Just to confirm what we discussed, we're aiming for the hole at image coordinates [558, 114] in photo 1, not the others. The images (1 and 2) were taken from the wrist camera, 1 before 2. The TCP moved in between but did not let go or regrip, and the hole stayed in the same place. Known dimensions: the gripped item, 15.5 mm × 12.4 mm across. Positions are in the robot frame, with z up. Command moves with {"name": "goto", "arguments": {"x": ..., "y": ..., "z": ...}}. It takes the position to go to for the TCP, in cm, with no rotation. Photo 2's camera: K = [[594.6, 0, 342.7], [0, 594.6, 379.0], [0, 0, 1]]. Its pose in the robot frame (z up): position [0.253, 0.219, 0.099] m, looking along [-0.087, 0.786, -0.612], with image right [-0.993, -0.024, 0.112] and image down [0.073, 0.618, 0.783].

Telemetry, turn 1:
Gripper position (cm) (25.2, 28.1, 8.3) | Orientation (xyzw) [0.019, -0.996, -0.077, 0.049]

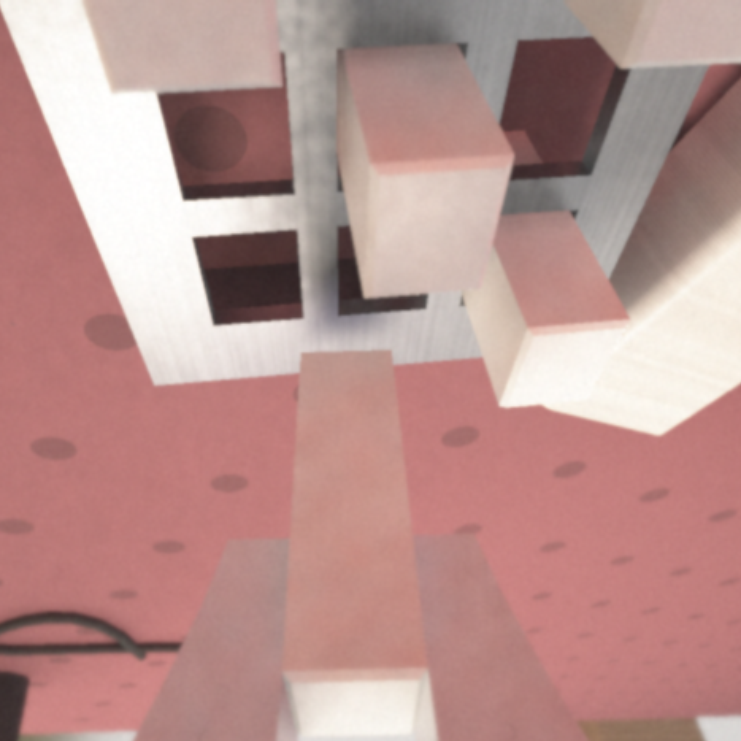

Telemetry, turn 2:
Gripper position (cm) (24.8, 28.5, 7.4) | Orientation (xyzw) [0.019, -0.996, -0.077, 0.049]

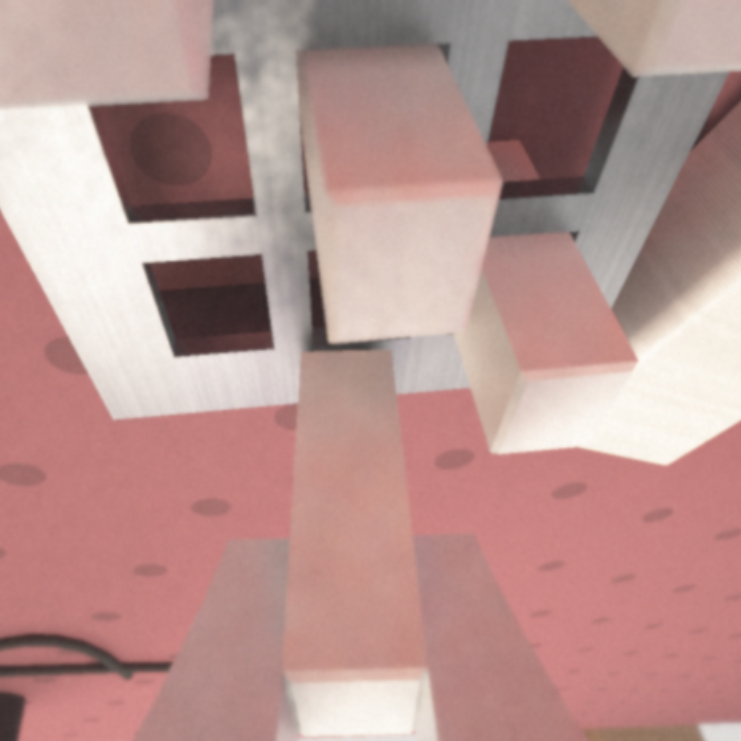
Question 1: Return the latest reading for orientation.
[0.019, -0.996, -0.077, 0.049]
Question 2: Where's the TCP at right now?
(24.8, 28.5, 7.4)
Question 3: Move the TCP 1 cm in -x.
{"name": "goto", "arguments": {"x": 23.8, "y": 28.5, "z": 7.4}}
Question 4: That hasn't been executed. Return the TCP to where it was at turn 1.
{"name": "goto", "arguments": {"x": 25.2, "y": 28.1, "z": 8.3}}
